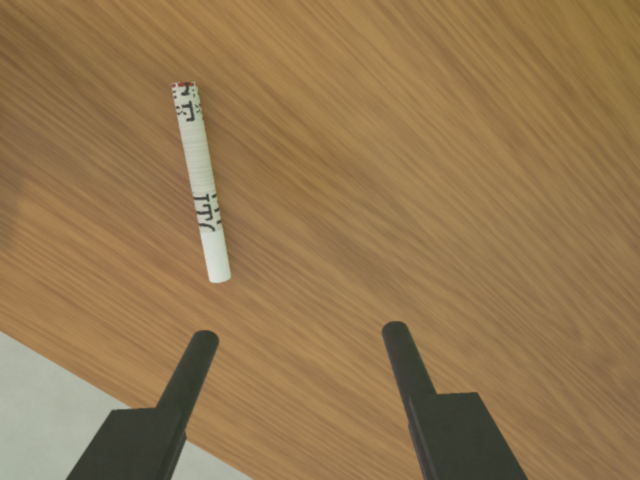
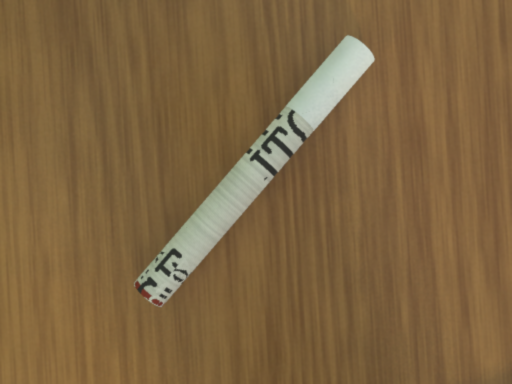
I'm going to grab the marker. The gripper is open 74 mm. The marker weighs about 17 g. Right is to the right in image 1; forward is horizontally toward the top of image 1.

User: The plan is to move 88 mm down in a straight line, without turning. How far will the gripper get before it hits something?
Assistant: All the way
